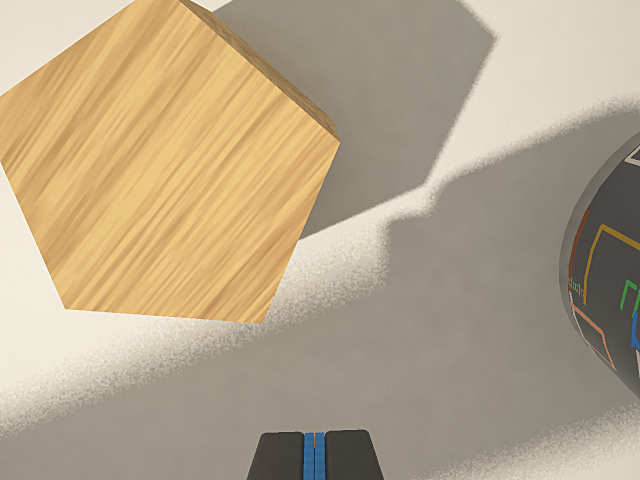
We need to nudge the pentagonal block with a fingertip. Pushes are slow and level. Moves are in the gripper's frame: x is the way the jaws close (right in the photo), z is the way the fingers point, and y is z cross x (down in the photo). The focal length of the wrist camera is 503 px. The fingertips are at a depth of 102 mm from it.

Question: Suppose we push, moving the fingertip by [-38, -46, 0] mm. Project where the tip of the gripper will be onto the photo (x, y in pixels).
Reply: [88, 256]

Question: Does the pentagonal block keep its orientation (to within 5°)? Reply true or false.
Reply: false

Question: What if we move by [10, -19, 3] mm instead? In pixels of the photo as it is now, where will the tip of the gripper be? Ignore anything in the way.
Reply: [362, 371]
